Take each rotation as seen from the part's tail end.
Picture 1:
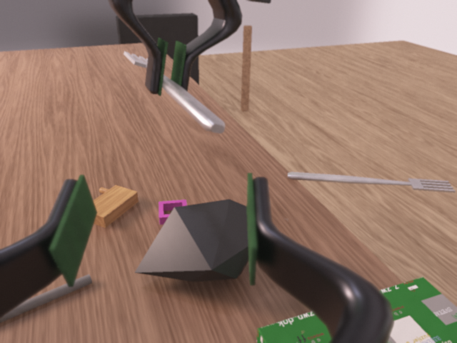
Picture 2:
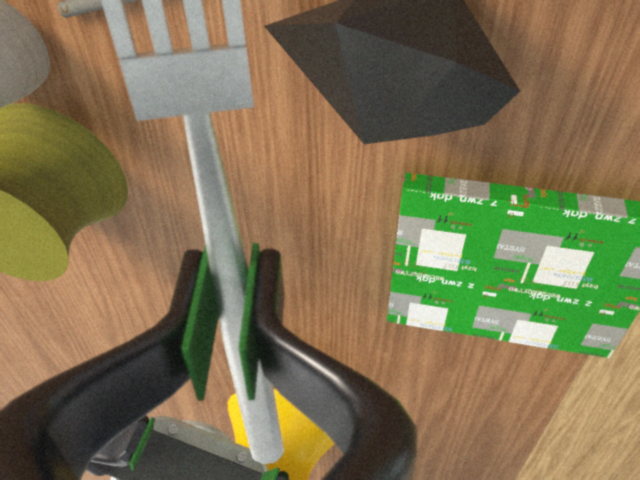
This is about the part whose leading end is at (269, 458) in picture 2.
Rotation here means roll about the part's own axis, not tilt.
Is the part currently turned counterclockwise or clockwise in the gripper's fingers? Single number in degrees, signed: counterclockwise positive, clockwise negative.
9
